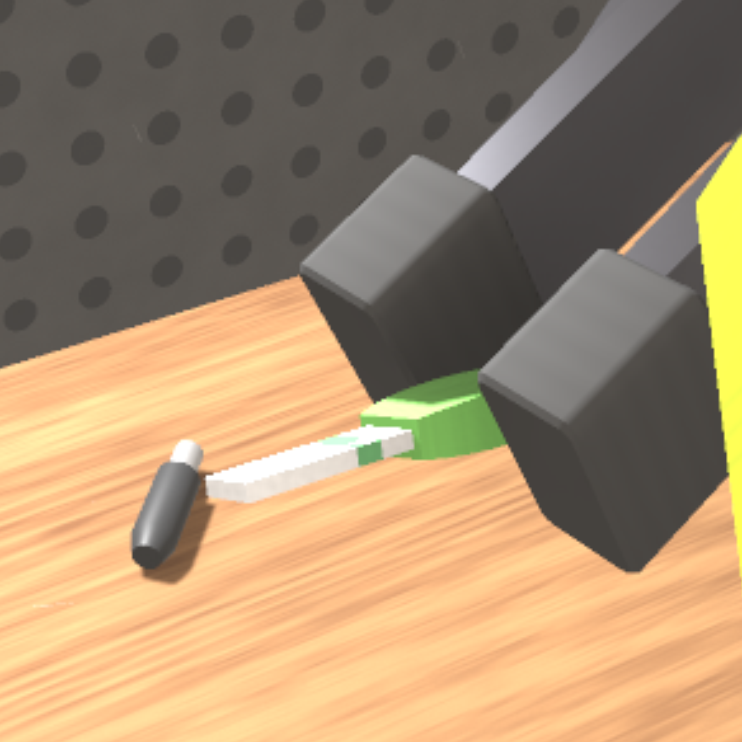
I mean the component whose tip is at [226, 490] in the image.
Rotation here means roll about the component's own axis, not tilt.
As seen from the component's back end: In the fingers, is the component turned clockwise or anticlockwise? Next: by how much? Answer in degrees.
Clockwise, 23 degrees
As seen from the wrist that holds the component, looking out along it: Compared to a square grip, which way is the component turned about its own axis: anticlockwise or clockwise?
Clockwise
